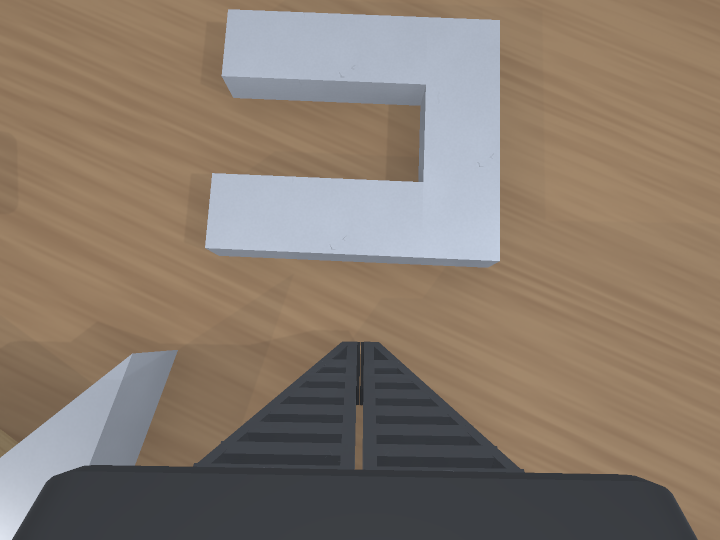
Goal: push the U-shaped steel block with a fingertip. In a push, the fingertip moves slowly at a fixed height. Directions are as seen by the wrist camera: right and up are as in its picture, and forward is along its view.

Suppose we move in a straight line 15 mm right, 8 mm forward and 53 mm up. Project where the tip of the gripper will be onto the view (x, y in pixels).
(404, 187)

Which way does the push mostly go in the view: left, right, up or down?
up

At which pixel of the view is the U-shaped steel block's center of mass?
(373, 139)

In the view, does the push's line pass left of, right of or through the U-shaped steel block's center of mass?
Right of it

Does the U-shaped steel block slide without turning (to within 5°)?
No
